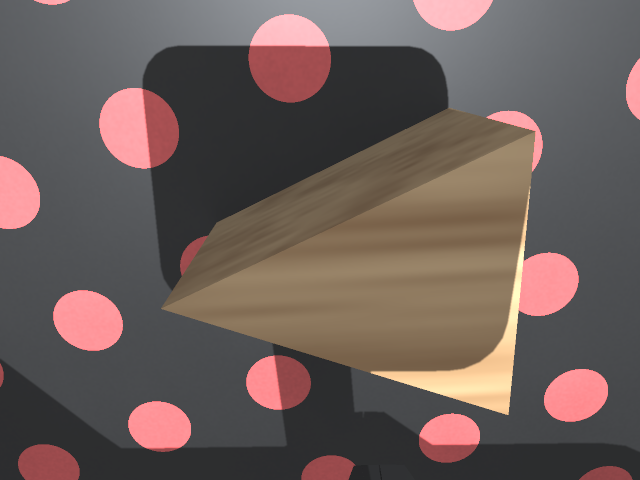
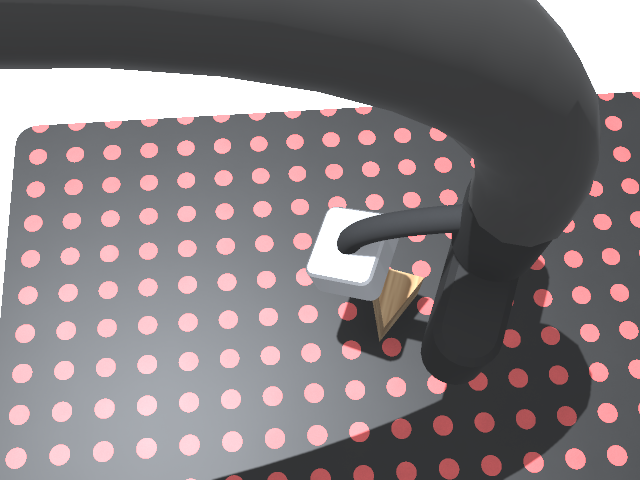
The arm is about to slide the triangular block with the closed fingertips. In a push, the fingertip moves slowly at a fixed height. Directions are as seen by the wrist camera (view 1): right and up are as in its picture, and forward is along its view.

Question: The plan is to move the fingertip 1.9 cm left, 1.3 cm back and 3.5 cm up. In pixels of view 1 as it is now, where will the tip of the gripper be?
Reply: [254, 270]

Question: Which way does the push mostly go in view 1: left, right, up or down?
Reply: up

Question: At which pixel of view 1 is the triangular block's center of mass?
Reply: [381, 245]

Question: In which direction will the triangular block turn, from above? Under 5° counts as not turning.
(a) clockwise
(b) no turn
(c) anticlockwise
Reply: a

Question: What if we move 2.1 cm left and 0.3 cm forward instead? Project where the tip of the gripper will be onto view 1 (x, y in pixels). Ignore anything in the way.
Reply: [256, 467]
